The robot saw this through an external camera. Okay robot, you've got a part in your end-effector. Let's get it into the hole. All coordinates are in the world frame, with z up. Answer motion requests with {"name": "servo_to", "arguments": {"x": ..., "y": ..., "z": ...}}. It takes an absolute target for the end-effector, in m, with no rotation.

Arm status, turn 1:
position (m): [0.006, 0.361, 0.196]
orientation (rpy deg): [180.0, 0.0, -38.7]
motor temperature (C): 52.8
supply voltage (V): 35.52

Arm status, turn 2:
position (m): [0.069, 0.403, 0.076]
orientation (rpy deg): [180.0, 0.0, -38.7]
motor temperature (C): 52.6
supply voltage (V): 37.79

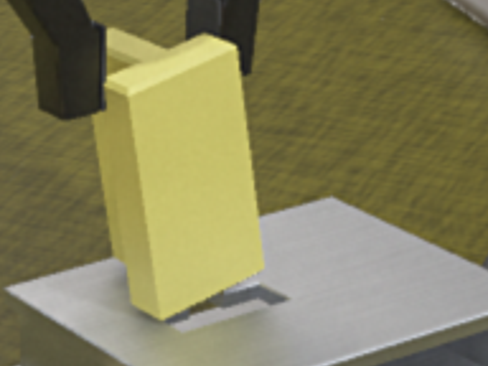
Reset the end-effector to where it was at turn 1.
{"name": "servo_to", "arguments": {"x": 0.006, "y": 0.361, "z": 0.196}}
